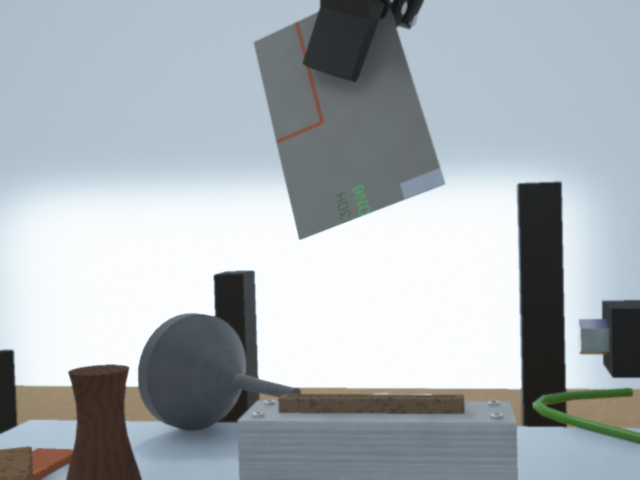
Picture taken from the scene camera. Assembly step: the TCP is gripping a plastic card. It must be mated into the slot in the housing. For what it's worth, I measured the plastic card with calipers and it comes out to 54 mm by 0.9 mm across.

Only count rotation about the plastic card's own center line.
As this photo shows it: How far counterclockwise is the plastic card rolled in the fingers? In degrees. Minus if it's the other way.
-2
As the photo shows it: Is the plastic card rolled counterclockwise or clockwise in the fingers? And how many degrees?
2° clockwise
